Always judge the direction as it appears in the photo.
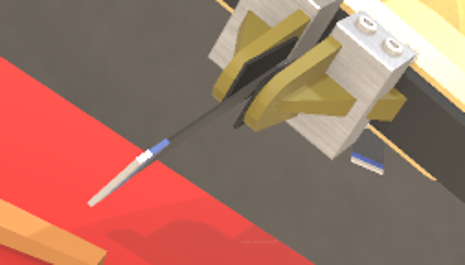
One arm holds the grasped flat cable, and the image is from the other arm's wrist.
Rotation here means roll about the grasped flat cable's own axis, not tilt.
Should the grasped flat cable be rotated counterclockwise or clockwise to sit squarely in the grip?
Counterclockwise
